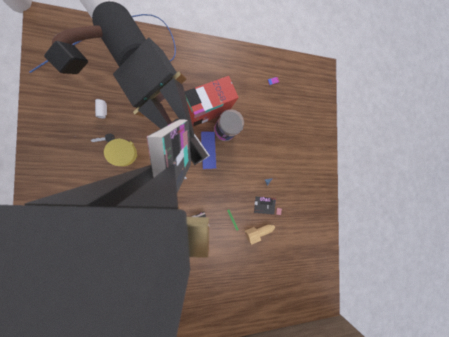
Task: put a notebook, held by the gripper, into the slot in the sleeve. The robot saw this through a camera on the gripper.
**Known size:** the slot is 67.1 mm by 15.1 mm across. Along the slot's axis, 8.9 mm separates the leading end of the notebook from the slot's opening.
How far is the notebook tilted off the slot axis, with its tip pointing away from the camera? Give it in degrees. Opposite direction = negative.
4.9

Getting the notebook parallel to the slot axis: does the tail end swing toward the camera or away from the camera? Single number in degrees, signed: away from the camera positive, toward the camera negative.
4.9

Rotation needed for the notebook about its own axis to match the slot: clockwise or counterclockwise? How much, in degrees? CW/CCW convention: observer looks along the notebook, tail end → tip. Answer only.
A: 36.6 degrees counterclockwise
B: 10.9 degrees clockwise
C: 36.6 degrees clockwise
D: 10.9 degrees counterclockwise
A

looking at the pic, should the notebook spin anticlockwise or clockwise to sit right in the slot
anticlockwise

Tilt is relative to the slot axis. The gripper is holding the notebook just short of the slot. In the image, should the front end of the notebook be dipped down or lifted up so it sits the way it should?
down

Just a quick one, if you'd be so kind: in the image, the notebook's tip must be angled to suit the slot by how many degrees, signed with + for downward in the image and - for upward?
+9.8°

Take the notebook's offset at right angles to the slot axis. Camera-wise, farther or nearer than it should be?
Nearer

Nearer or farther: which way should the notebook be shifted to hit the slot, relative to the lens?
Farther
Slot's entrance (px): [185, 142]
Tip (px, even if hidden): [185, 143]
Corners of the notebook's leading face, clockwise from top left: [179, 120], [188, 120], [190, 164], [182, 163]
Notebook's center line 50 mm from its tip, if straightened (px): [170, 148]
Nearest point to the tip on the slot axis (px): [183, 143]
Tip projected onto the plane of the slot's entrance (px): [187, 142]
